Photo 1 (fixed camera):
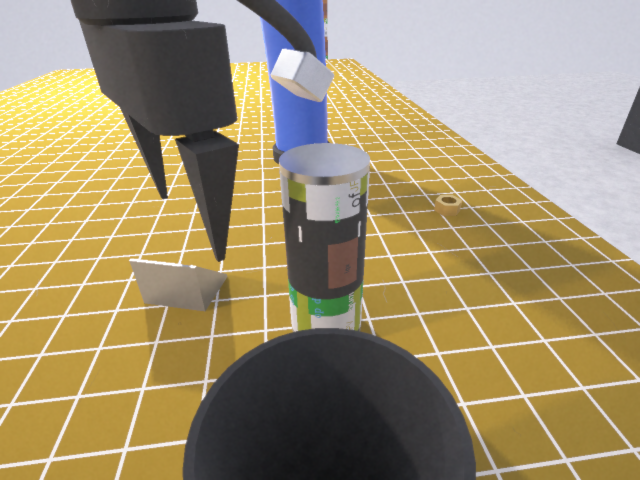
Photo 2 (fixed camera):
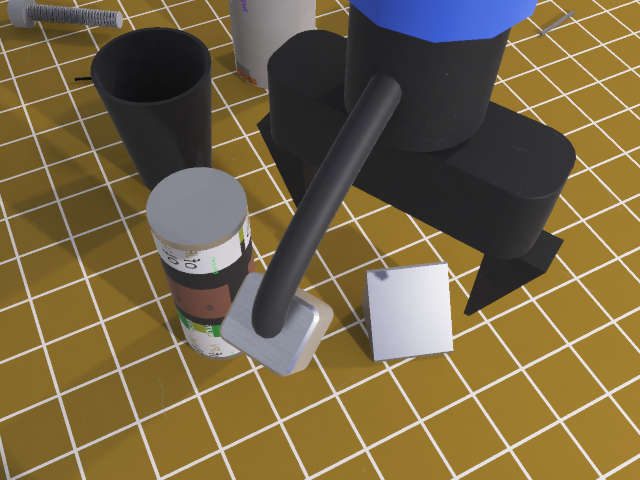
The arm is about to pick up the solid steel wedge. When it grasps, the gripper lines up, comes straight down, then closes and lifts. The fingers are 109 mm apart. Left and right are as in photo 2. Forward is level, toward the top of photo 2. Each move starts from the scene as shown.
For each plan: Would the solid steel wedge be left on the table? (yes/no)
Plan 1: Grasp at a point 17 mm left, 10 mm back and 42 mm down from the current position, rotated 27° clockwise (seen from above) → yes
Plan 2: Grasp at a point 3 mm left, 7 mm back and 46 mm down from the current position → yes
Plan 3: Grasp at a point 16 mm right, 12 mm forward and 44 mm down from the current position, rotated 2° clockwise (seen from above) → yes
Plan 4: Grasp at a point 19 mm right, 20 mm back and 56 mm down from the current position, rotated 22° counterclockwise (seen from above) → yes
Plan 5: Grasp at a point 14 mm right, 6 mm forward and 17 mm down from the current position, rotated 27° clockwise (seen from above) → yes
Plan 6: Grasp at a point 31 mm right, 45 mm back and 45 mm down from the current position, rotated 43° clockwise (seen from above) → yes
